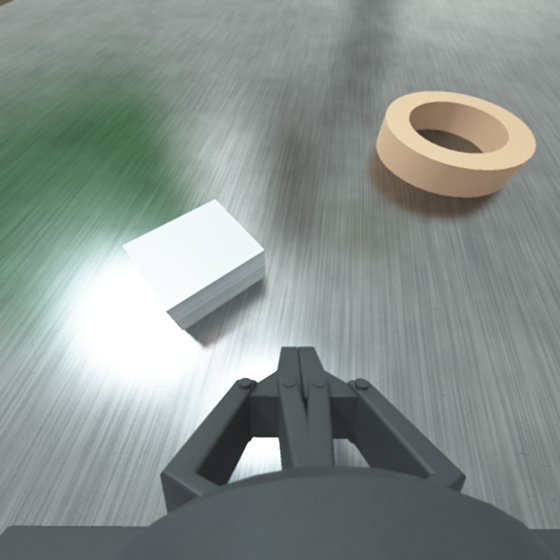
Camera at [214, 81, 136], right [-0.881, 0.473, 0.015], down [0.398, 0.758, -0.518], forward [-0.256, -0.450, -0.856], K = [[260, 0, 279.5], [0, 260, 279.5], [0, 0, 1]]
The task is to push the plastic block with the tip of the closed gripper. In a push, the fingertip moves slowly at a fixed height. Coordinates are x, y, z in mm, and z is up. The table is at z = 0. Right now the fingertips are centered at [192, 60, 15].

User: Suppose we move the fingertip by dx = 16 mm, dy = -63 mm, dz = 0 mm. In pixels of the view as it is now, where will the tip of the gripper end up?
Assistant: [213, 274]

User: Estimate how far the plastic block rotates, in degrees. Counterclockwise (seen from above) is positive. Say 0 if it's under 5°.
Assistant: 0

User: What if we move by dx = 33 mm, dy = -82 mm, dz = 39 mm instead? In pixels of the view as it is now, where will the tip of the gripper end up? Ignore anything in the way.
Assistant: [143, 210]

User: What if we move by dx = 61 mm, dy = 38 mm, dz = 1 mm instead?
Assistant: [194, 557]

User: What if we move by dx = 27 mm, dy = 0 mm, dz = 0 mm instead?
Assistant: [242, 394]

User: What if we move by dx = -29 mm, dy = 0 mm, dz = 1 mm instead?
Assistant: [349, 334]
